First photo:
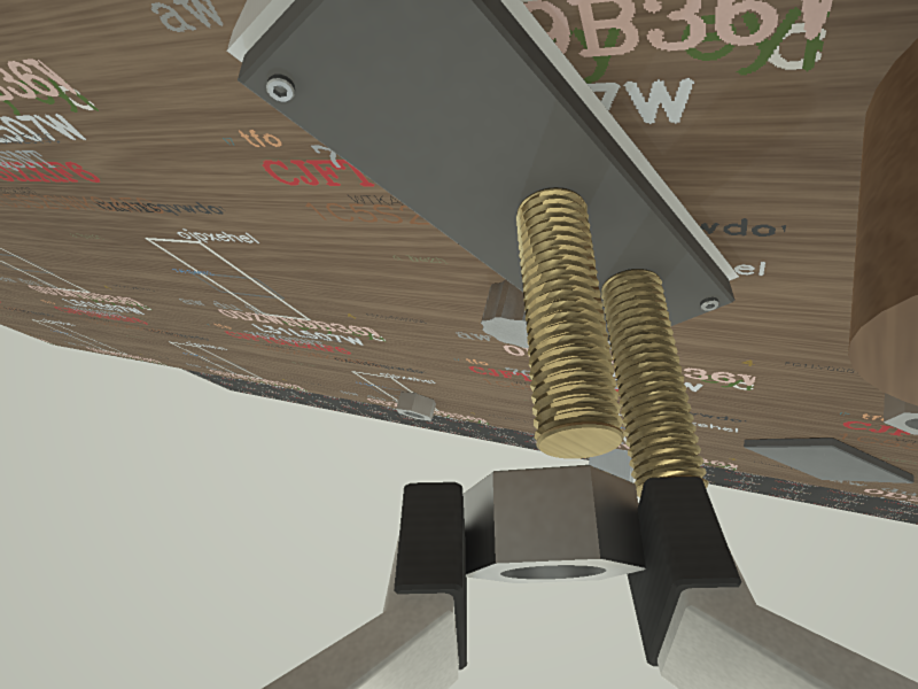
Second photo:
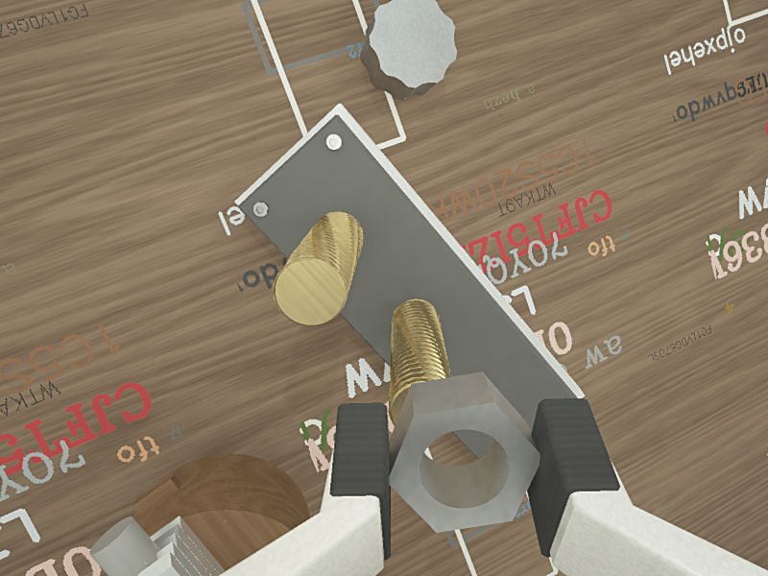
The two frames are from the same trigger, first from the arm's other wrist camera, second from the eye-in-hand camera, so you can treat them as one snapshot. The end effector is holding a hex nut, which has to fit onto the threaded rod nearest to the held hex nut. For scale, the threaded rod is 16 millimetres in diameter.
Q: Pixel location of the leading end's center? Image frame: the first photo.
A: [546, 488]
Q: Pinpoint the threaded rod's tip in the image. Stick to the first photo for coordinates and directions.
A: [580, 444]
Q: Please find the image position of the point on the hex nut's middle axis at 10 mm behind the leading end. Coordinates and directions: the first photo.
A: [551, 549]
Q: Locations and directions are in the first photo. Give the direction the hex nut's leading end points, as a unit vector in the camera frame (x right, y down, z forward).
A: [-0.02, -0.88, 0.47]
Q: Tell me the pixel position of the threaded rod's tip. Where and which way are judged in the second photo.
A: [423, 412]
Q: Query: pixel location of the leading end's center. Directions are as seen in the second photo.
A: [456, 431]
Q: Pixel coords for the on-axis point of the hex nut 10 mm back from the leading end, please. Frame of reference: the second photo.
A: [462, 458]
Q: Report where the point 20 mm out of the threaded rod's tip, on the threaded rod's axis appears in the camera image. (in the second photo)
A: [428, 469]
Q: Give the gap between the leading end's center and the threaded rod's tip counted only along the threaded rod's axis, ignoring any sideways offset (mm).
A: 8 mm
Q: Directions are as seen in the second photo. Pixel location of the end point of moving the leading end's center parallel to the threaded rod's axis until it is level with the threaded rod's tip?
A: [452, 411]
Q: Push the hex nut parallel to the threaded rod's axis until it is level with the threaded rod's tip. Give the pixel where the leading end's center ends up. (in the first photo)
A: [542, 445]
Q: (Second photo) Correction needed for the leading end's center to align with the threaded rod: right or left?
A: left
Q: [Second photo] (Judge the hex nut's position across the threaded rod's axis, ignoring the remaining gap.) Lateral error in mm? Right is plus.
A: 7 mm
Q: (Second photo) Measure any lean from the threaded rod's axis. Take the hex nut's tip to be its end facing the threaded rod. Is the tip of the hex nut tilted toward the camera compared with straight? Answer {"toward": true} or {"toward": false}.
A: {"toward": false}
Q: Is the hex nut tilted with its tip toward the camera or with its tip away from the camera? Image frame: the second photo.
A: It's tilted 4° with its tip away from the camera.
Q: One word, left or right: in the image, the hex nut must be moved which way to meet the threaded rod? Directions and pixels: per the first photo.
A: right
